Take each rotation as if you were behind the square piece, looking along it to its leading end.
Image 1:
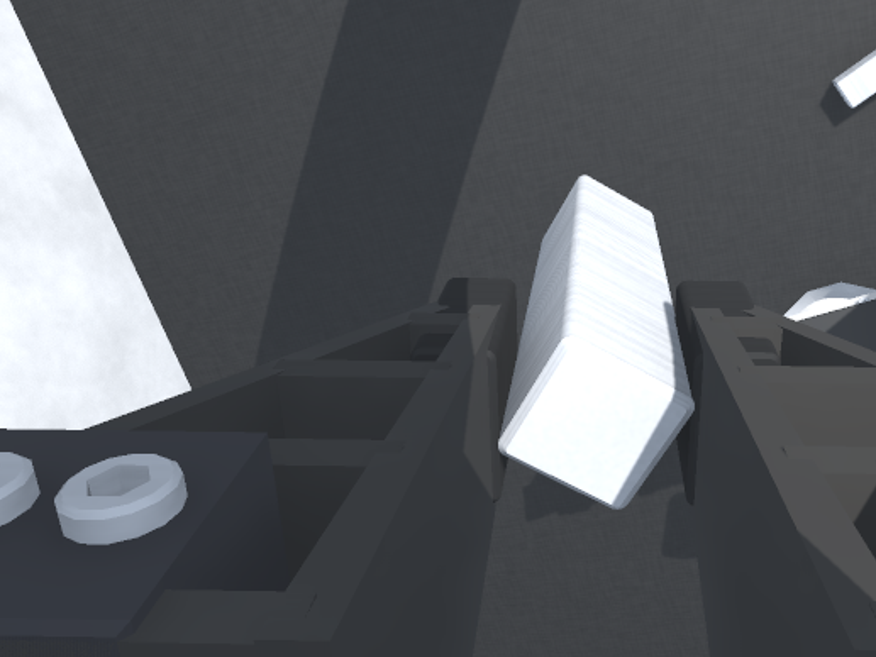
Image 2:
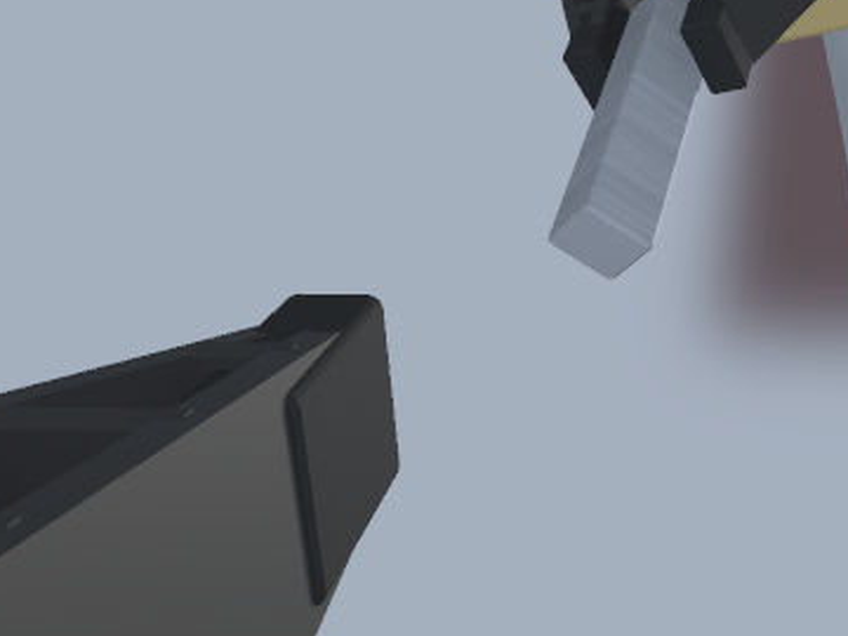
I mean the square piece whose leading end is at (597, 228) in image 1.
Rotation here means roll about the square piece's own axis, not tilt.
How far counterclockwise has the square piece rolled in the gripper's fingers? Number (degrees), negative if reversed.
-29.5
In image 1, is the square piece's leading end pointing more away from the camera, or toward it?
Away
